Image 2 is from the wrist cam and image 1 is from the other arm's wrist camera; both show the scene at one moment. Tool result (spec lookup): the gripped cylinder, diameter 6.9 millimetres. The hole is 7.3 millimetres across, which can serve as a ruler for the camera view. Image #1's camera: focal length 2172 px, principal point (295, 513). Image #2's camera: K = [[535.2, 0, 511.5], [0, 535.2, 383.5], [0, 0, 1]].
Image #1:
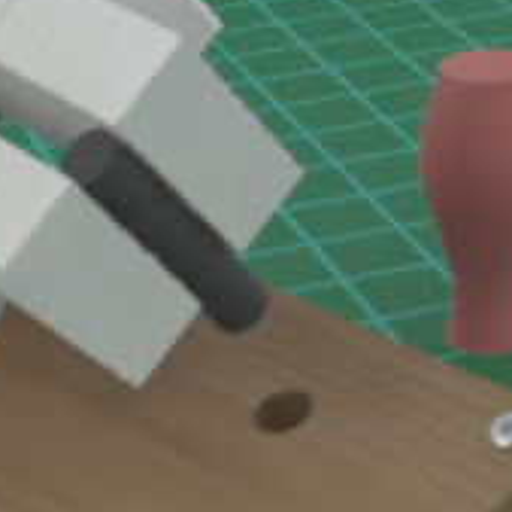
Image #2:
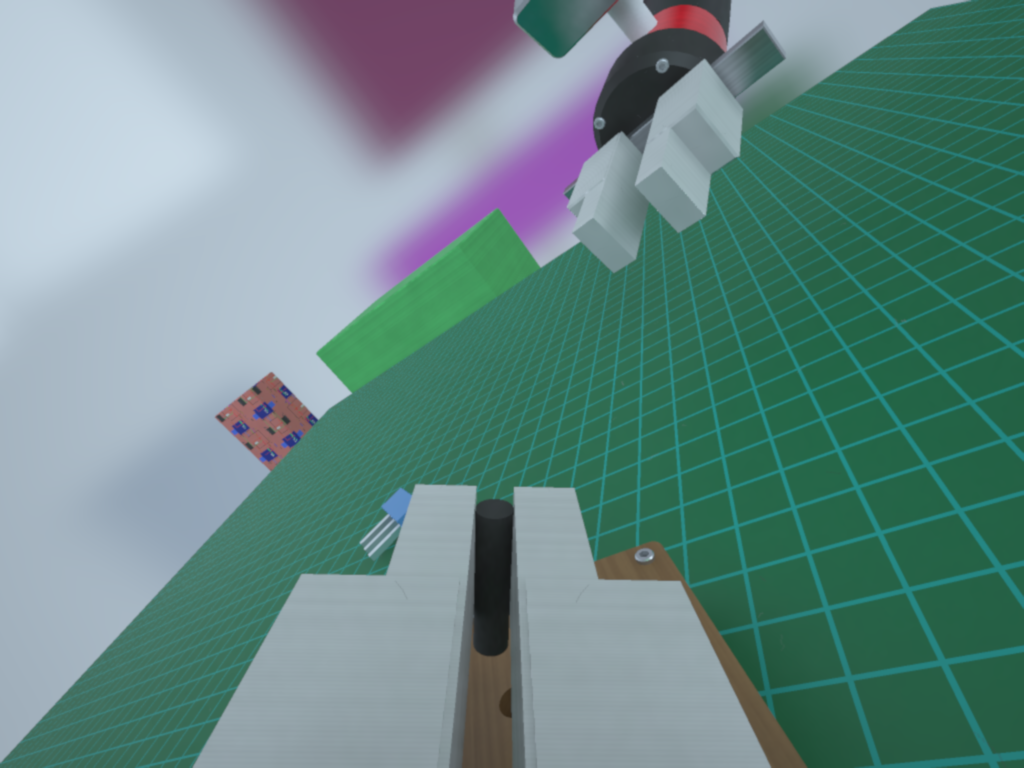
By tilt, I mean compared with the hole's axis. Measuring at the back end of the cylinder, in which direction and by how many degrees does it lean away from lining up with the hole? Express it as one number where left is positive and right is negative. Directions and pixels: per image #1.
+18°
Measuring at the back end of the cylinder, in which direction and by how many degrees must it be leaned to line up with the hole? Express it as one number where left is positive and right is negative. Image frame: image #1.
-18°
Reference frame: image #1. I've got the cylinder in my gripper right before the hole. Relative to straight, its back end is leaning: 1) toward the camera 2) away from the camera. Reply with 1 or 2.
1
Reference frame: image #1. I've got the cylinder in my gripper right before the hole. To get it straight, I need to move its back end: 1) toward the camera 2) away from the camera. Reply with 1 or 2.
2
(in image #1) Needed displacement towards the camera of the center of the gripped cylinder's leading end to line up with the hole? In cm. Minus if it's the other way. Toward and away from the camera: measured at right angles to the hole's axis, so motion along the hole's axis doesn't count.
0.00
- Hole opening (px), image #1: (283, 411)
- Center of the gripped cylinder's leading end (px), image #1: (242, 306)
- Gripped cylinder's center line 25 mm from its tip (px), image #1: (112, 180)
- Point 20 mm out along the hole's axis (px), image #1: (230, 277)
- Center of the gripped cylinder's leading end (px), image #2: (490, 642)
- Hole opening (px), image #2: (516, 701)
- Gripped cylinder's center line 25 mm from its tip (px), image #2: (494, 530)
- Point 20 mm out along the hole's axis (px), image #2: (483, 626)
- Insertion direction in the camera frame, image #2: [0.31, 0.90, 0.31]
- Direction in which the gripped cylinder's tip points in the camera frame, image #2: [-0.03, 0.95, 0.30]
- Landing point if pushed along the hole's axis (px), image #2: (516, 700)
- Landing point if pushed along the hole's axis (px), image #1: (283, 411)
